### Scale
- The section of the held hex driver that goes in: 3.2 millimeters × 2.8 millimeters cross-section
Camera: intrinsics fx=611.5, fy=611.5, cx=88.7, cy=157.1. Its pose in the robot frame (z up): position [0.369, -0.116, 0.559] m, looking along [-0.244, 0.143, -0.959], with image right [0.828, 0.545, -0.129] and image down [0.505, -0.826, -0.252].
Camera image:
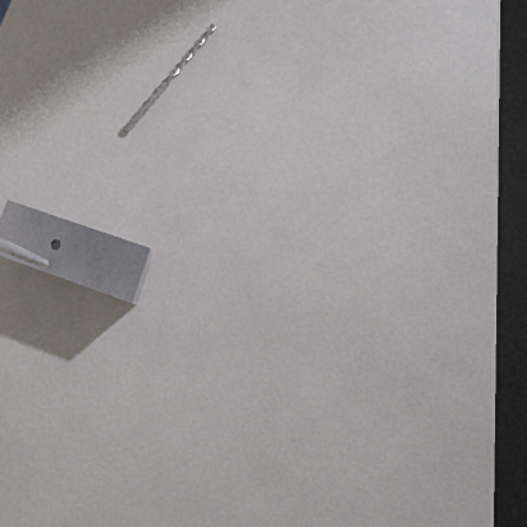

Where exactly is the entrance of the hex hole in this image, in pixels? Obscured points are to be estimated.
[55, 244]
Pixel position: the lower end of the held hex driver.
[44, 263]
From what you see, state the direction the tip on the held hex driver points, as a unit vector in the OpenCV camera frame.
[0.19, 0.28, 0.94]
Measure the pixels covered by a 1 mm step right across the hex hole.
2.9
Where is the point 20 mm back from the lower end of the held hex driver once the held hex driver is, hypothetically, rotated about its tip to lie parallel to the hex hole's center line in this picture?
[31, 258]
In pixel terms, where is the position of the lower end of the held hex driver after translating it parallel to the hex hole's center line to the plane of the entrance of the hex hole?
[47, 264]
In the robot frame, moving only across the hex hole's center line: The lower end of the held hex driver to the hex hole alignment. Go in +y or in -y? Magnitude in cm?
0.72 cm +y
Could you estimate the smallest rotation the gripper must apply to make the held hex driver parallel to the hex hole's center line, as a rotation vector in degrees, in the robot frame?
[-1, 4, 0]
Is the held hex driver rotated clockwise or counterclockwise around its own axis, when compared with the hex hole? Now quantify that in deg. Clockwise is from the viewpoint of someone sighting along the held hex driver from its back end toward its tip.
Unclear from this view: probably between 26° clockwise and 7° counterclockwise. A closer look or another angle would help.
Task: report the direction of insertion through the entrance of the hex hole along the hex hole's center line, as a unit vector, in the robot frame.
[0.00, 0.00, -1.00]
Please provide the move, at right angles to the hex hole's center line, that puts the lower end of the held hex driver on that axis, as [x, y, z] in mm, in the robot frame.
[-1.4, 7.2, 0.0]
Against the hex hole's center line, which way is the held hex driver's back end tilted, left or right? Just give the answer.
left
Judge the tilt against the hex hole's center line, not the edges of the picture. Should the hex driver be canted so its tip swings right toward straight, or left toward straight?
Left
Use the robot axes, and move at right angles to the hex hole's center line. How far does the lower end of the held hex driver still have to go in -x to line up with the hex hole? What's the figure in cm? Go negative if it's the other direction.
0.14
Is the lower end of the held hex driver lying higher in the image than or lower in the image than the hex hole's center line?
lower
